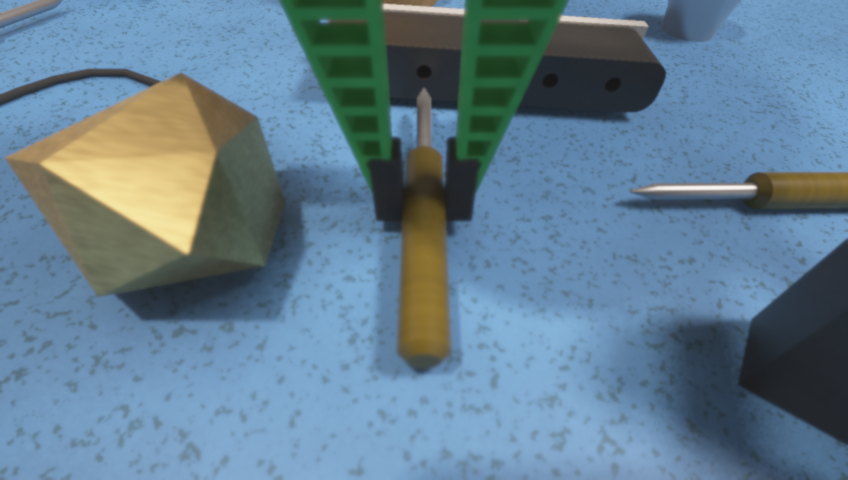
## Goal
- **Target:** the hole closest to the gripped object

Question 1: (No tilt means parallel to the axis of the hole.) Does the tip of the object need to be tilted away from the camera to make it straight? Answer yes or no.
yes

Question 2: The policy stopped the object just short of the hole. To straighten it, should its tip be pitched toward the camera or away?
Its tip should be pitched away from the camera.

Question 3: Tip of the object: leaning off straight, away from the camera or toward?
Toward

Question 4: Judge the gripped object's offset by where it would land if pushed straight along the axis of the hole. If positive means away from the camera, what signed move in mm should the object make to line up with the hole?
-4 mm

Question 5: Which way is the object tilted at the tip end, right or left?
Left

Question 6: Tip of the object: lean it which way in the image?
Right
